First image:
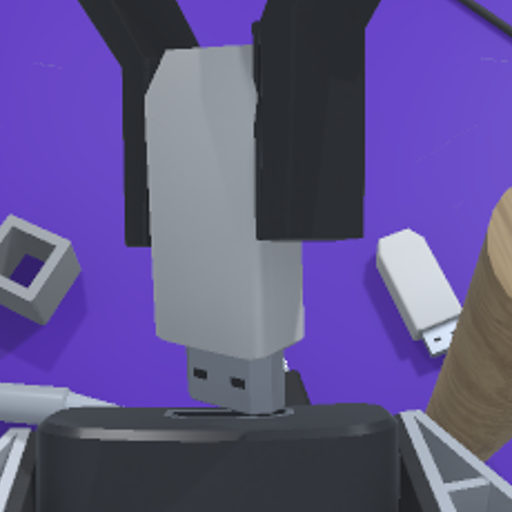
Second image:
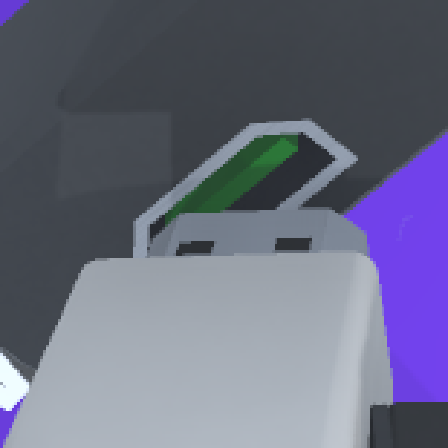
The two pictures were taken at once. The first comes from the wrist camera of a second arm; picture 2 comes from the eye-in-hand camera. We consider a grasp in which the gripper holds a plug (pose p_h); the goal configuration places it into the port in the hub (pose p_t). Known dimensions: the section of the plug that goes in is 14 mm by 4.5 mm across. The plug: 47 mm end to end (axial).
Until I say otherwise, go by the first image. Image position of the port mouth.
[229, 414]
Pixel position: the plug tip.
[230, 402]
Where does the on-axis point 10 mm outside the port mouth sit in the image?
[228, 339]
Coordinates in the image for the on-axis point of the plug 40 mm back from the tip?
[218, 104]
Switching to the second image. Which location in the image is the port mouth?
[230, 202]
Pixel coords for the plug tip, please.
[259, 240]
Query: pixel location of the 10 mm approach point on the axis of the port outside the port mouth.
[232, 324]
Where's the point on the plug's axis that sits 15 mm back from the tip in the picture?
[218, 396]
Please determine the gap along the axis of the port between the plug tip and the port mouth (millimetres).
1.2 mm
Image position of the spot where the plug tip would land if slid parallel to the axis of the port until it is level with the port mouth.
[258, 226]
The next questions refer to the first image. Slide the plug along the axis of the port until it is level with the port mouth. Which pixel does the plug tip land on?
[230, 411]
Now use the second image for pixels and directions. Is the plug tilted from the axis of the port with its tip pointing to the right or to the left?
Right
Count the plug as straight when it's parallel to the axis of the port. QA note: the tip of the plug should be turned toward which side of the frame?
Left
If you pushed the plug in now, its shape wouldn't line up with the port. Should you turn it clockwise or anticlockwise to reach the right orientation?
Turn it anticlockwise.
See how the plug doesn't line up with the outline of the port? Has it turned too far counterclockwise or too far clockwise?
clockwise
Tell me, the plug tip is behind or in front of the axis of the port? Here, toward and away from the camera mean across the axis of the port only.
Behind
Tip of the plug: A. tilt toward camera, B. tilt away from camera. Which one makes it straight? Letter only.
A
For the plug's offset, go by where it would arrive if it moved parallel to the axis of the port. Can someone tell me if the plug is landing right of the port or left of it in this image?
It's landing right of it.
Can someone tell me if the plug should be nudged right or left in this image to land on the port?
It should be nudged left.
